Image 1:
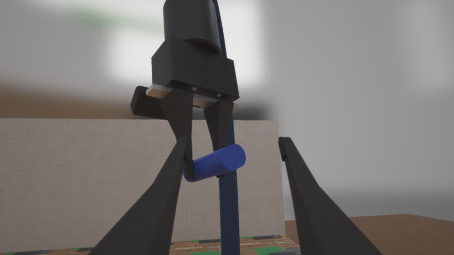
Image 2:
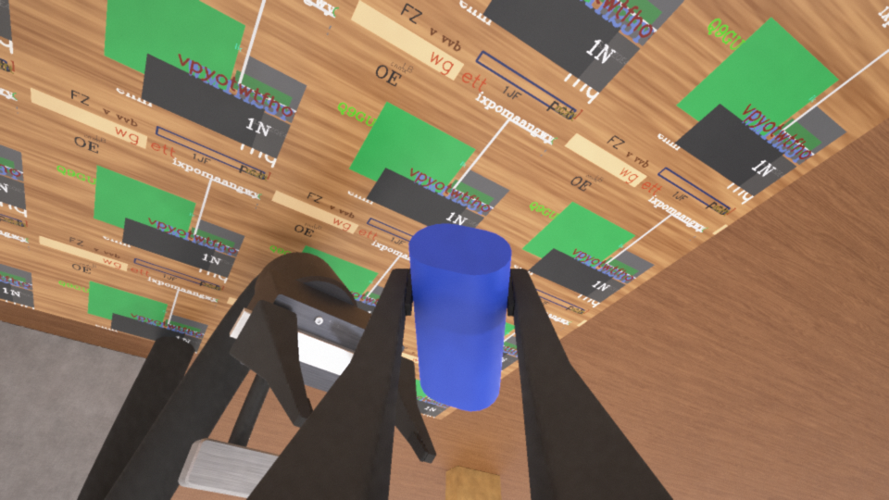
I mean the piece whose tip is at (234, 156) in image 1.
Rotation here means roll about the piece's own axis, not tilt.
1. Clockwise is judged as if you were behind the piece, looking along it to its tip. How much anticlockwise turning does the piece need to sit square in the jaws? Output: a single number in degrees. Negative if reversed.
20.0
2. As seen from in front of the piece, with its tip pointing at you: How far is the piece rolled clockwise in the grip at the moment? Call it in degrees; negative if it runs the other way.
-20.0
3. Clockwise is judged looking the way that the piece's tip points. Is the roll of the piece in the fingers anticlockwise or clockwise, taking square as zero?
clockwise
